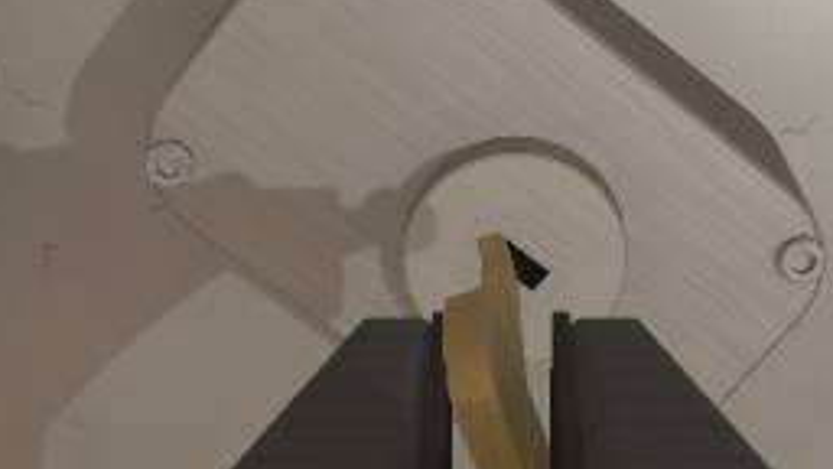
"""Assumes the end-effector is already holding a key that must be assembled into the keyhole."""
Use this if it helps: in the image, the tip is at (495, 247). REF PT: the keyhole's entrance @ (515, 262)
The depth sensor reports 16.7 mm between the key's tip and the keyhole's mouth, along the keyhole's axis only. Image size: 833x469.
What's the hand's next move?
Turn the key 32 degrees counterclockwise, as seen from its rear end. Move the key 0.22 cm right and 0.78 cm to the far side. Then slide it straight in.

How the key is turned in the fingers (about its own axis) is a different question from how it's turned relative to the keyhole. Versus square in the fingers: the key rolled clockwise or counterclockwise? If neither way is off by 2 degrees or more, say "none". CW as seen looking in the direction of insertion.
Counterclockwise

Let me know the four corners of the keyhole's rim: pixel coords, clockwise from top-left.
(497, 231), (550, 271), (532, 292), (480, 252)

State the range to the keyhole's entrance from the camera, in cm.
20.6 cm

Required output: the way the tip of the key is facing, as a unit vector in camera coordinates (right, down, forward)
[-0.02, -0.36, 0.93]

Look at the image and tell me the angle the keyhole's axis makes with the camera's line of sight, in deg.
20

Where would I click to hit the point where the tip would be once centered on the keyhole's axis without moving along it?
(516, 316)

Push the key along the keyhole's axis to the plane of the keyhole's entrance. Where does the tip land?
(495, 198)
